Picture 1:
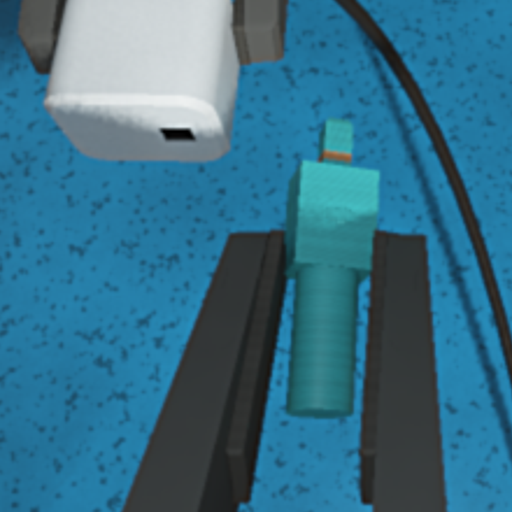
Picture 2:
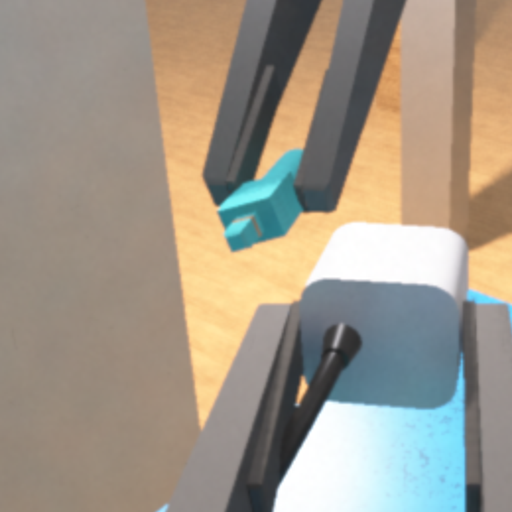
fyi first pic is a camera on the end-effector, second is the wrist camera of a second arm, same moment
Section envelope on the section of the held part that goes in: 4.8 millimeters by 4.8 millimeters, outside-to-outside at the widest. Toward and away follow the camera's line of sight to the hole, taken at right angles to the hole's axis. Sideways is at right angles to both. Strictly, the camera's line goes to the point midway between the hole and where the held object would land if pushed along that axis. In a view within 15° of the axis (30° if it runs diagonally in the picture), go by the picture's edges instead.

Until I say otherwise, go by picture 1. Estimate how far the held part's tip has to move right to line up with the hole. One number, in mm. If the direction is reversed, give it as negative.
-27.0
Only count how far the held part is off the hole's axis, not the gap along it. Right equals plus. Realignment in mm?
-27.0 mm
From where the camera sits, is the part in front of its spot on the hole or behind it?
in front
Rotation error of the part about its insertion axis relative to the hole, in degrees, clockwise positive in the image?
+19
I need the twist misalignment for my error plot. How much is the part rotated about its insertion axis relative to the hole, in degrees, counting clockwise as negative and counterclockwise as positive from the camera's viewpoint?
-19°
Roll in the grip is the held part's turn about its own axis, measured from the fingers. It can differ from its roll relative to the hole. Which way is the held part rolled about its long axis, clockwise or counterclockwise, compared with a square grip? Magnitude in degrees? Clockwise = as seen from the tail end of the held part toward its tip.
Clockwise, 19°
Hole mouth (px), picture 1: (177, 134)
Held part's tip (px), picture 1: (336, 122)
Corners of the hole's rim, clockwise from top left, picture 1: (160, 128), (189, 128), (194, 140), (166, 139)
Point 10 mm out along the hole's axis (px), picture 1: (170, 187)
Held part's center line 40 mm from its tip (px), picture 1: (322, 359)
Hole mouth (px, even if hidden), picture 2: (368, 277)
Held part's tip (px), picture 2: (235, 243)
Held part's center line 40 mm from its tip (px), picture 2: (289, 176)
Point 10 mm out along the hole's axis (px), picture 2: (377, 256)
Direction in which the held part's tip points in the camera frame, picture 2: [-0.09, 0.36, -0.93]
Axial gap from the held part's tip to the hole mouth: 0.1 mm
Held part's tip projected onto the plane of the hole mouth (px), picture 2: (235, 243)
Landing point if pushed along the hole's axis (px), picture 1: (336, 122)
